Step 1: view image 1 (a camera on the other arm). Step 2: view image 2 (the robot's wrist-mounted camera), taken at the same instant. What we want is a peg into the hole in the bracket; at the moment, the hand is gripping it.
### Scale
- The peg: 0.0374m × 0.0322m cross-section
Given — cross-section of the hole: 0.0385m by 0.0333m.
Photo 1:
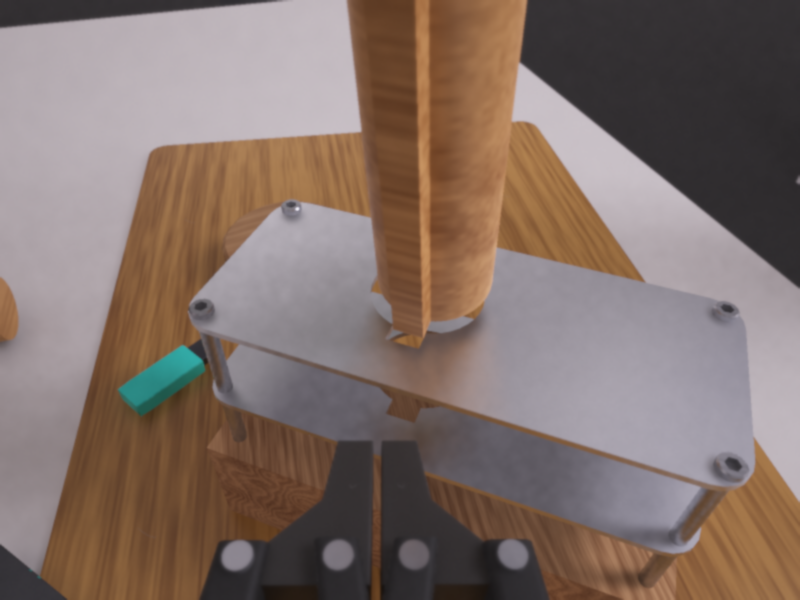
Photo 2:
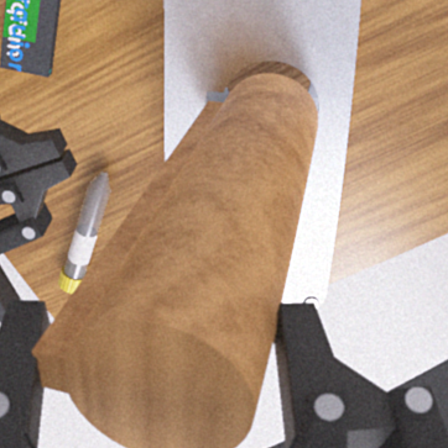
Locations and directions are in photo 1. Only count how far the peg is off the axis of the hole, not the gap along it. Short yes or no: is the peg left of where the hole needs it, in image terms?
No
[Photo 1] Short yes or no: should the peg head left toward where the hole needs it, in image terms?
Yes
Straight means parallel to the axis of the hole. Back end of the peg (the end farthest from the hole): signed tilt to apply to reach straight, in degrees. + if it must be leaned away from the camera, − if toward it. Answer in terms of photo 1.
9°
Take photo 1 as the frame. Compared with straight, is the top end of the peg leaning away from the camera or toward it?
Toward
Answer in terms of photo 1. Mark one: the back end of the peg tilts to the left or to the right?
left
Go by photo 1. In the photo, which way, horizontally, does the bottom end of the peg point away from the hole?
Right
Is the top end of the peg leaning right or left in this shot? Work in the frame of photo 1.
Left.
